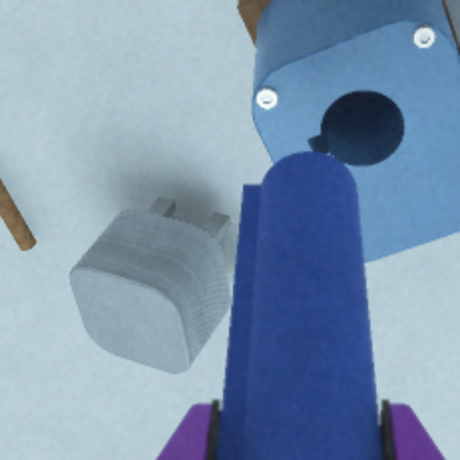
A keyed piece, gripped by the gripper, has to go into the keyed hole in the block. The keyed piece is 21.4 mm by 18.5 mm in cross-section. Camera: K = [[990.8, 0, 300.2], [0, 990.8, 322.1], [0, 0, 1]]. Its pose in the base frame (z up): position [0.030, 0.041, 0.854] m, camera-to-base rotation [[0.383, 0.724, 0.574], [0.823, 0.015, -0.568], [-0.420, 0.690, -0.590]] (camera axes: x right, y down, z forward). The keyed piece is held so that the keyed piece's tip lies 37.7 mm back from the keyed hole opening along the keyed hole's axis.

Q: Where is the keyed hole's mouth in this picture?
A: (362, 129)
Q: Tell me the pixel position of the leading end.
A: (308, 193)
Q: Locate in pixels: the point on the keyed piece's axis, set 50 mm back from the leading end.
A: (310, 359)
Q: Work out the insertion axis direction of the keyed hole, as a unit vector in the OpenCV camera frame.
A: [-0.01, -0.62, 0.78]
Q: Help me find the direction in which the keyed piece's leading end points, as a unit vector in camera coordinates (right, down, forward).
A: [0.00, -0.60, 0.80]
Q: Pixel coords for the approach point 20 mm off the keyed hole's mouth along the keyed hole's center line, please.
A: (367, 174)
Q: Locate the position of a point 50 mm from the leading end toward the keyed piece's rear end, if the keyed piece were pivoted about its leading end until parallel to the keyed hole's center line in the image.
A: (312, 367)
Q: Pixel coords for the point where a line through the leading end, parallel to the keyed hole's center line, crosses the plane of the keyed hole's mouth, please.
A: (306, 103)
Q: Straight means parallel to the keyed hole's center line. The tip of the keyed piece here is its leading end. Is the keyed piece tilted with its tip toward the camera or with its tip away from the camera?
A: It's tilted 2° with its tip away from the camera.
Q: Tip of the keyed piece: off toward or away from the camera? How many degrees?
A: Away, 2°
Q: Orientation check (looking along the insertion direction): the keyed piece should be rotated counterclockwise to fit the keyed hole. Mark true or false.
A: True
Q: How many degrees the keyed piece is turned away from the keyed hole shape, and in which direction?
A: 23° clockwise
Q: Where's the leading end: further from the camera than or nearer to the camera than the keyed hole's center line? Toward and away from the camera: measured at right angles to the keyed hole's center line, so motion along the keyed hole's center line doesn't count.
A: nearer
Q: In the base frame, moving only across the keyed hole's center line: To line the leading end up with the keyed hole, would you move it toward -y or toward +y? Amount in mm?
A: +y, 8.1 mm
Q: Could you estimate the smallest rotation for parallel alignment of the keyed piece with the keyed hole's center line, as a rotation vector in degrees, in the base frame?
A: [0, 2, -1]
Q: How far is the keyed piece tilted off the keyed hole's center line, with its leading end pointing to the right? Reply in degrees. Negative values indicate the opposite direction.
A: 0
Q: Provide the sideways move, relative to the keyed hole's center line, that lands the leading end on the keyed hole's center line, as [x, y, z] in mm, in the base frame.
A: [10.5, 8.1, -4.2]
